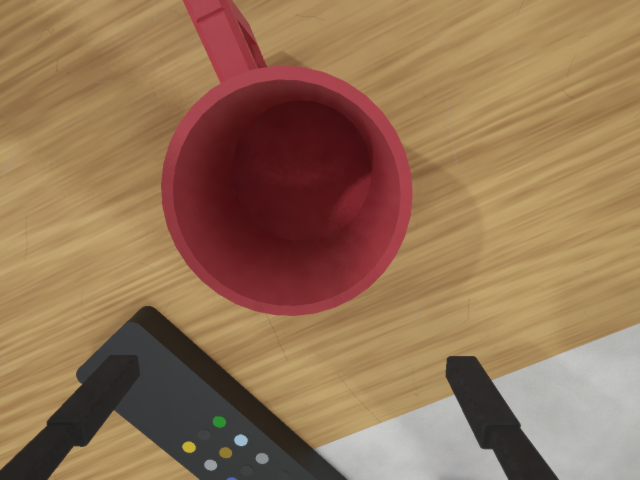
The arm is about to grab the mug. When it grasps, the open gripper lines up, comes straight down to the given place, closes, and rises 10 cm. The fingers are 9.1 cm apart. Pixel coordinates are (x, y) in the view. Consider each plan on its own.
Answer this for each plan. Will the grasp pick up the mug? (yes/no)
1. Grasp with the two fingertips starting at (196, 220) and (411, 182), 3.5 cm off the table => yes
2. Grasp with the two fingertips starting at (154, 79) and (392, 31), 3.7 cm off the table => yes
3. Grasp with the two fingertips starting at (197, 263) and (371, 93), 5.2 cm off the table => yes
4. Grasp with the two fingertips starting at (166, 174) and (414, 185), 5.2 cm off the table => yes
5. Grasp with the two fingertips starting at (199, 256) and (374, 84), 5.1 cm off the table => yes
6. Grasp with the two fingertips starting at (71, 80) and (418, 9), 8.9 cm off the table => no
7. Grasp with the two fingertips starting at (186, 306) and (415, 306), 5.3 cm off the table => no
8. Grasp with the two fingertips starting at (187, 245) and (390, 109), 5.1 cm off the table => yes
